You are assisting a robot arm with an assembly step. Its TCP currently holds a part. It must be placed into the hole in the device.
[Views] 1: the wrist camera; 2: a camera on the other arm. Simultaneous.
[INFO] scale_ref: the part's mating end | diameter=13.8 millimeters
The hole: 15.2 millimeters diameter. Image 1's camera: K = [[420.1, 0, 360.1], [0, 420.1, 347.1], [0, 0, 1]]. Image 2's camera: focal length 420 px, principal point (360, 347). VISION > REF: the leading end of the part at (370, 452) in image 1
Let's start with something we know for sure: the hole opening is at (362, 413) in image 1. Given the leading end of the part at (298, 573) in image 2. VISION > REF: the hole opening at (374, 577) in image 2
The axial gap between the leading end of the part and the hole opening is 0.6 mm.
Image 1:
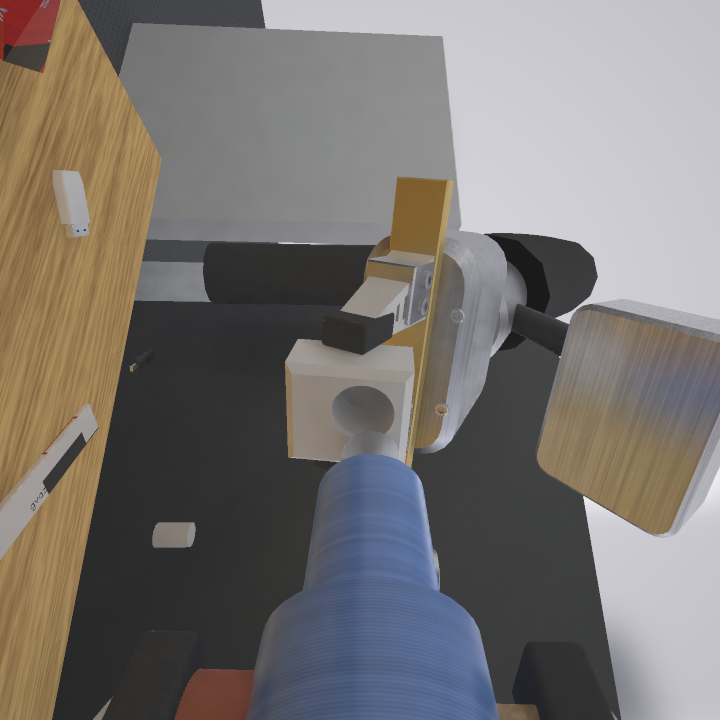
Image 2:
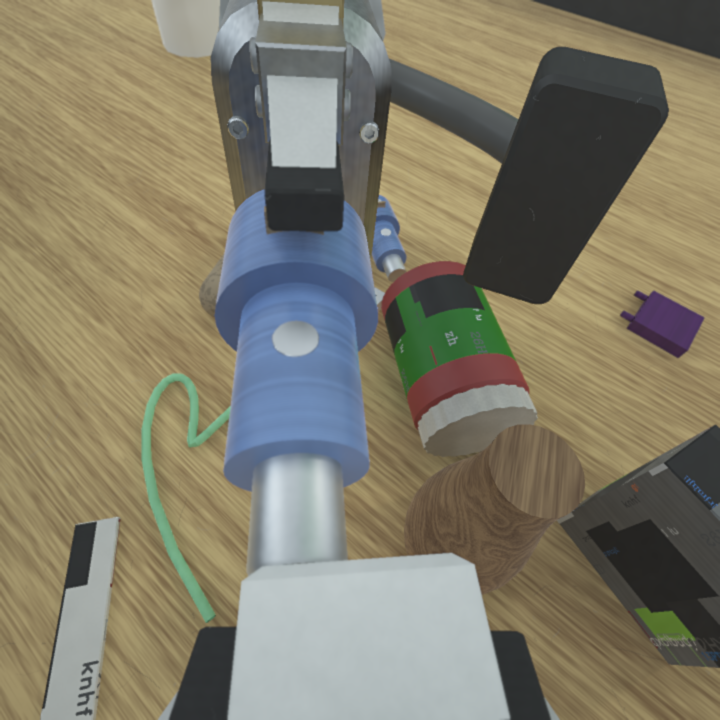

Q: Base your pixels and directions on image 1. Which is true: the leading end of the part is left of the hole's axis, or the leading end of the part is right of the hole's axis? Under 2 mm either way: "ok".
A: Right
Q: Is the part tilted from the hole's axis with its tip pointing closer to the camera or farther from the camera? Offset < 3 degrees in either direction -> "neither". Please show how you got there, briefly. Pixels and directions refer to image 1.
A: If it were straight, the part would be seen about 38° from end-on
It's seen about 39° from end-on
Its rear end leans 39 - 38 = 1° farther from the camera, so its tip points closer to the camera
So: neither
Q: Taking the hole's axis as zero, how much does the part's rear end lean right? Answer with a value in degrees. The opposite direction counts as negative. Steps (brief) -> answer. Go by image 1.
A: Tip at (370, 452)
50 mm back along its center line: (371, 686)
If it were straight, that would be at (349, 681)
The difference has a component of 22.3 px right
At about 7.28 px/mm, that's 22.3 / 7.28 = 3.1 mm
Its rear end leans asin(3.1 / 50) = 4° that way, so its tip points left
So: 4
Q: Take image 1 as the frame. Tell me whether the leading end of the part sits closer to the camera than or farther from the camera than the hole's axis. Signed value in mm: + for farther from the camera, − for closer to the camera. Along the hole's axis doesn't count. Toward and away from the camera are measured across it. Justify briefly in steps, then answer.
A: Image 1: tip at (370, 452), hole at (362, 413)
Image 2: tip at (298, 573), hole at (374, 577)
Let g be the gap along the axis, d the offset away from image 1's camera, and s the offset to the right in image 1
s ≈ 3.1 mm
In image 1 it looks 9.1 mm out along the axis: 0.54 g + 0.84 d - 0.02 s = 9.1
In image 2 it looks 1.3 mm out along the axis: 0.98 g + 0.01 d + 0.22 s = 1.3
Solving: g = 0.5 mm, d = 10.6 mm
So: 10.6
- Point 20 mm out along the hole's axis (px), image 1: (354, 470)
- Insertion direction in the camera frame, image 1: [0.08, -0.40, 0.91]
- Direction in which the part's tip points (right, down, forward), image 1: [0.02, -0.42, 0.91]
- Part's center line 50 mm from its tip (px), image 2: (298, 307)
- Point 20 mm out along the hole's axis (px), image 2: (363, 449)
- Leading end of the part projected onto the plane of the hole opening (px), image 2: (297, 578)
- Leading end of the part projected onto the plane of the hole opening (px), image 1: (370, 451)
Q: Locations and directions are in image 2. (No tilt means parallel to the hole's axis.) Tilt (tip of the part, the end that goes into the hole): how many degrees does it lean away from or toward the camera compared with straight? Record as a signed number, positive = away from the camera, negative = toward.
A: 3°
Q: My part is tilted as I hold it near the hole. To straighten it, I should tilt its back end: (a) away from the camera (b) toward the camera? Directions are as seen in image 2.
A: a
